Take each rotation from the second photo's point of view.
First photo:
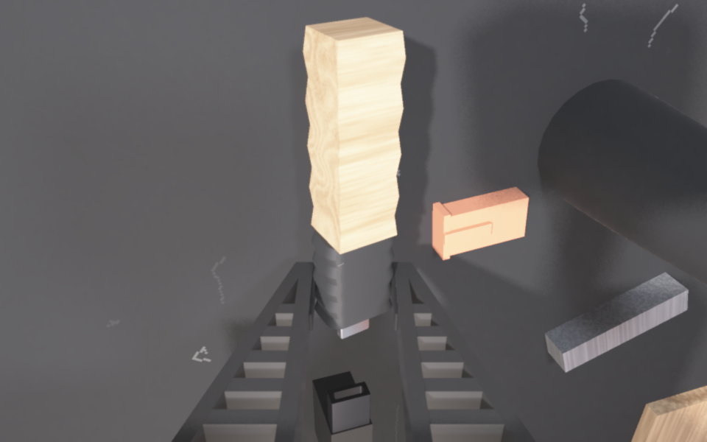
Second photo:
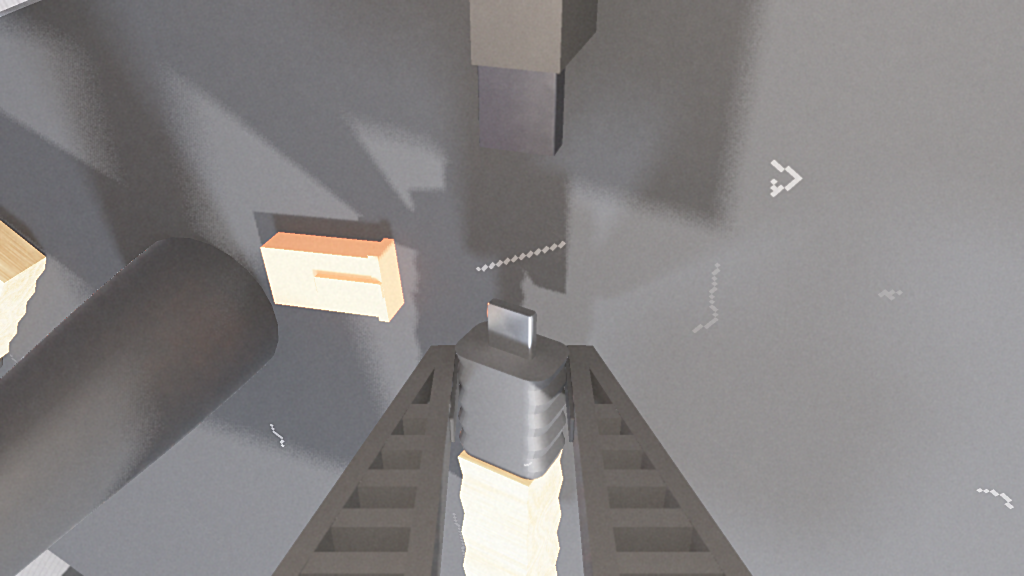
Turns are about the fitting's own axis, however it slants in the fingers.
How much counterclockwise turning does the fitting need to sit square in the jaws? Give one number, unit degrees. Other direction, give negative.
30

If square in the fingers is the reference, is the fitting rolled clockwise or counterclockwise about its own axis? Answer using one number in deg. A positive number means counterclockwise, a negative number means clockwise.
-30

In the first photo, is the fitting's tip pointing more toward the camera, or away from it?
Away
